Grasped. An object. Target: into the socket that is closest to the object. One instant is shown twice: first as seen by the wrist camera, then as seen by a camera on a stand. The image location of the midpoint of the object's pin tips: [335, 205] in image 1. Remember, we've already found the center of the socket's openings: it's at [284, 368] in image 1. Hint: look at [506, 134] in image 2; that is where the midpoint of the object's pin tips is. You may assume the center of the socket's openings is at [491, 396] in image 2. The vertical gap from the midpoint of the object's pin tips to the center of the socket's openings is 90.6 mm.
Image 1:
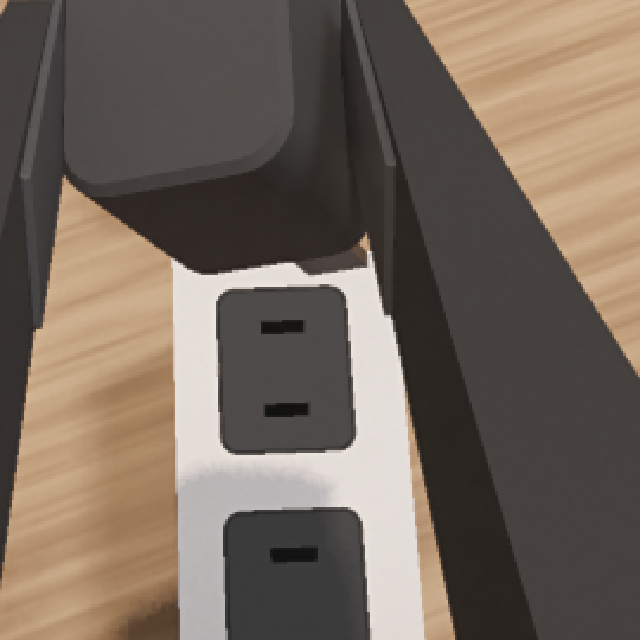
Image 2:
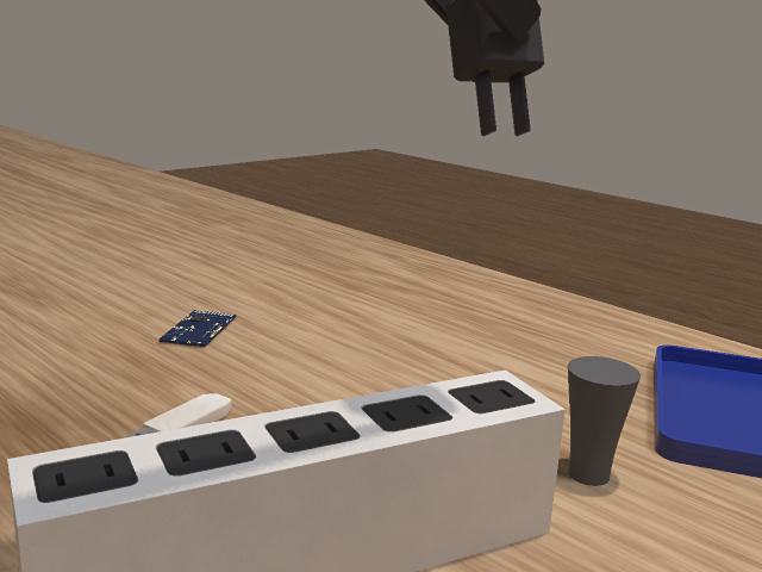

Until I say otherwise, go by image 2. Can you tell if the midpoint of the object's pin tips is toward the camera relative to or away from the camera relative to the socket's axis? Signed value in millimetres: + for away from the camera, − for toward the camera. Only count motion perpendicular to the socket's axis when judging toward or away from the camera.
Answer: -5
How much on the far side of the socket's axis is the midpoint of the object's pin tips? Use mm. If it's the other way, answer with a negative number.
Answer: -5
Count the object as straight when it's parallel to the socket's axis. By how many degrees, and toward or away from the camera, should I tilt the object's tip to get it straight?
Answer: 18.4 degrees, away from the camera.
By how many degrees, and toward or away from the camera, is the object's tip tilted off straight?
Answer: 18.4 degrees, toward the camera.
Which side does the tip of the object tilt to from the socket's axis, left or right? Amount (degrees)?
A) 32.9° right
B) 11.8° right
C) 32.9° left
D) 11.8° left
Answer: B
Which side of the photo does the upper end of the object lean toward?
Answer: The left.
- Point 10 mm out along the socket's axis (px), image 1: [286, 351]
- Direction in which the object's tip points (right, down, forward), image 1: [0.36, 0.43, 0.83]
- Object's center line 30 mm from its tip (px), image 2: [495, 38]
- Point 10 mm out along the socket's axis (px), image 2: [493, 369]
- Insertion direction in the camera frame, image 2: [-0.05, 0.95, 0.31]
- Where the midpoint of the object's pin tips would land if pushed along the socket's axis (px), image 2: [481, 401]
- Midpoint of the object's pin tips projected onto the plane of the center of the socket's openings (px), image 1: [300, 404]
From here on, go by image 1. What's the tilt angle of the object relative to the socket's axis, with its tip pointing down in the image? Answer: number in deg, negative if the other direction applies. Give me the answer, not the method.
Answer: 0.3
